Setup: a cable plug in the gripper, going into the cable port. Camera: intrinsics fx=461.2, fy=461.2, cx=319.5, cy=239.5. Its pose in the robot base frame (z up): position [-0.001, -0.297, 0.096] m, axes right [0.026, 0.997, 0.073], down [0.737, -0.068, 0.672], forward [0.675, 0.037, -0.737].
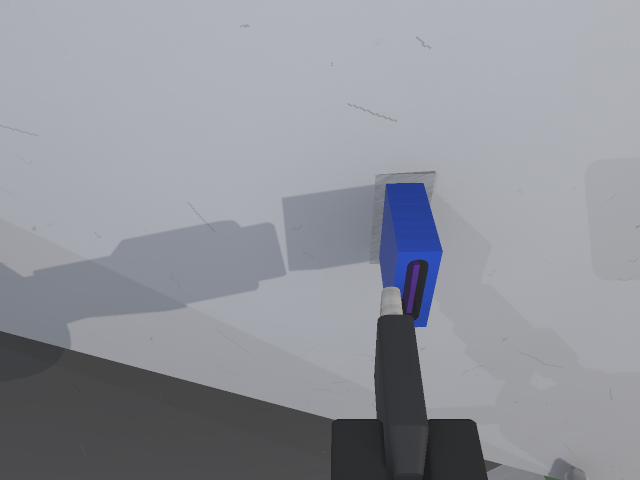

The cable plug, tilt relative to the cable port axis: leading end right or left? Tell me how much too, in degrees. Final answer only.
2 degrees right

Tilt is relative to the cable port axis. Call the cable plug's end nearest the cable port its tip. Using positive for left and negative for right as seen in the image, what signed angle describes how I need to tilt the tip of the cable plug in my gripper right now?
2°
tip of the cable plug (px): (388, 313)
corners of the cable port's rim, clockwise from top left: (408, 260), (430, 259), (417, 321), (398, 321)
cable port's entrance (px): (413, 292)
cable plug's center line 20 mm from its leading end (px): (396, 393)
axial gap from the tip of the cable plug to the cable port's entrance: 0.0024 m
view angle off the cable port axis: 50 degrees

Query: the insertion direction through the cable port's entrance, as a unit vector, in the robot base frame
[0.00, 0.07, -1.00]

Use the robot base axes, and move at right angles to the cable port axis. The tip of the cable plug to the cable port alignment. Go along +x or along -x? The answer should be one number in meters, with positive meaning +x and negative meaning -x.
-0.0046

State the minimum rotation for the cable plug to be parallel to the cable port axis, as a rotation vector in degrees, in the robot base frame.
[-1, -4, 0]

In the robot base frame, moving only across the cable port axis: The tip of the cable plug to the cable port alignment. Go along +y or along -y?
+y

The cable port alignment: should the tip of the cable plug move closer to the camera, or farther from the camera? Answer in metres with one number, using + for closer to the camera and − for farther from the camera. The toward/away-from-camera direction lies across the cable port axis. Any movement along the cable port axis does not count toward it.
0.0034

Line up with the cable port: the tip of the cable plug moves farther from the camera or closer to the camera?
closer
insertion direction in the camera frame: [0.00, -0.68, 0.74]
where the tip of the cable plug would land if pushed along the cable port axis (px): (387, 305)

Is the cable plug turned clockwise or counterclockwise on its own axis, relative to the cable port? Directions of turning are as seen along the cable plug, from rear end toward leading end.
counterclockwise

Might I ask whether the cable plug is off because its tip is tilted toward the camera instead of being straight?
Yes
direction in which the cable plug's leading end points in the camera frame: [0.02, -0.72, 0.69]
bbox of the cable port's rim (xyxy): [398, 259, 430, 321]
